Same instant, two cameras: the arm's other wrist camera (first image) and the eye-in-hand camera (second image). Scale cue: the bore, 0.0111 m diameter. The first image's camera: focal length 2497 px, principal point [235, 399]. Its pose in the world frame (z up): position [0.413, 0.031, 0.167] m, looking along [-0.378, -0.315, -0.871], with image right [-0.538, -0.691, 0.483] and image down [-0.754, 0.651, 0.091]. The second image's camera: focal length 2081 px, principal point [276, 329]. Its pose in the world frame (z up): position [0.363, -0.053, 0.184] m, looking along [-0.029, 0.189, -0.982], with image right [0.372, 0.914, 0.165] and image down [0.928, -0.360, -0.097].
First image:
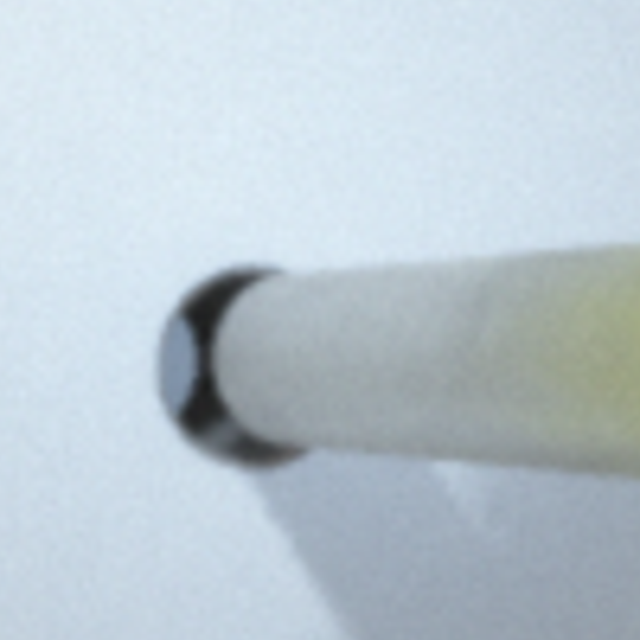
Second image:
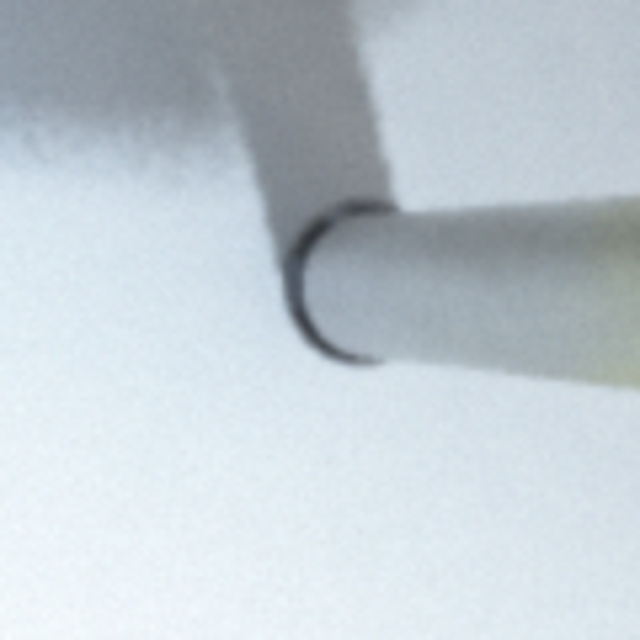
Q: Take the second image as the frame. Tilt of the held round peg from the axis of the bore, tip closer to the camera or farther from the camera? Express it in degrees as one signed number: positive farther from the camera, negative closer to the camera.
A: 1

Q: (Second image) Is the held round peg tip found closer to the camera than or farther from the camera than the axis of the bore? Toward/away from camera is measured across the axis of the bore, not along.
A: closer

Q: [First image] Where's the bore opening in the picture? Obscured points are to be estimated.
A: [254, 367]

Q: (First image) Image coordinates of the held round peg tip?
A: [289, 359]

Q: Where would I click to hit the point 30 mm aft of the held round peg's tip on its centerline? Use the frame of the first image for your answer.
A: [518, 360]

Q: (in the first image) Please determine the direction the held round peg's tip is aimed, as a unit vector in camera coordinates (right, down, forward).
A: [-0.34, -0.02, 0.94]

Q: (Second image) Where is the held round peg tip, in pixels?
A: [365, 285]

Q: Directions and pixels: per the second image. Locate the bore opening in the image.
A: [362, 282]

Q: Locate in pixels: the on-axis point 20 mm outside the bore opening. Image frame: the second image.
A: [475, 284]

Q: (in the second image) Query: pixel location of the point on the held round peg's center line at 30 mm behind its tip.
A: [542, 290]

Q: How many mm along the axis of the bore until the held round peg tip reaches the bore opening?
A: 3 mm

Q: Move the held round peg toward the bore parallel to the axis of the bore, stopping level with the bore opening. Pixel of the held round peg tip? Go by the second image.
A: [349, 285]

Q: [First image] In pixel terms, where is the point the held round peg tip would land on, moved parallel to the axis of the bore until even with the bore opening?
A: [269, 358]
